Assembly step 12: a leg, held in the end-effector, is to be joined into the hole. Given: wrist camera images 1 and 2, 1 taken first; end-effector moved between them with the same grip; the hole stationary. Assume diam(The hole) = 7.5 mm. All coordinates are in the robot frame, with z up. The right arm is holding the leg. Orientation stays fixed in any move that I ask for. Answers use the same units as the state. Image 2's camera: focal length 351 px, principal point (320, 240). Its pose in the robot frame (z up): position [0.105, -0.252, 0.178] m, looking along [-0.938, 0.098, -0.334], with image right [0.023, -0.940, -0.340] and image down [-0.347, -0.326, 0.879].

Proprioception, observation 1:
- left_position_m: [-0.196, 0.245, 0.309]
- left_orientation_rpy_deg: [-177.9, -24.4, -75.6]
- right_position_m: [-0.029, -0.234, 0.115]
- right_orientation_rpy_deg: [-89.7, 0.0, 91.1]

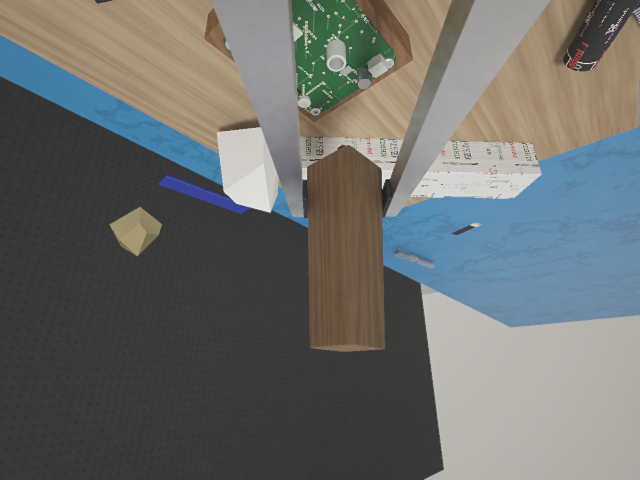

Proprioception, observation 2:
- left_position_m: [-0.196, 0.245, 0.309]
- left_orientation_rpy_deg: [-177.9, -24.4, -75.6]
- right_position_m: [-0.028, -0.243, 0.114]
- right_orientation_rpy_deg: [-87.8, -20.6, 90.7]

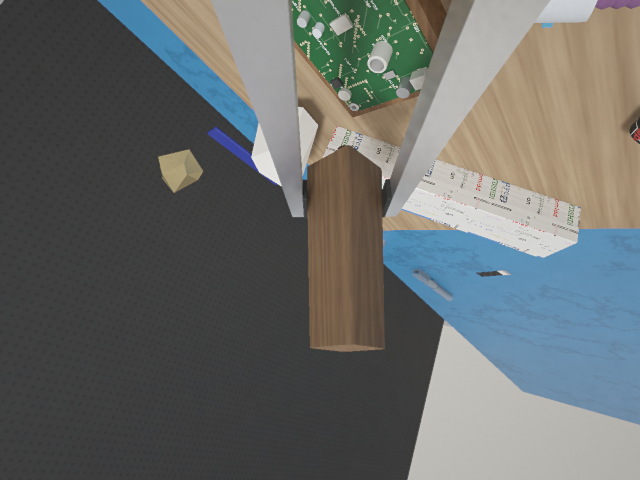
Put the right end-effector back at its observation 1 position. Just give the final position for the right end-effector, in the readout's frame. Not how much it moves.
[-0.029, -0.234, 0.115]
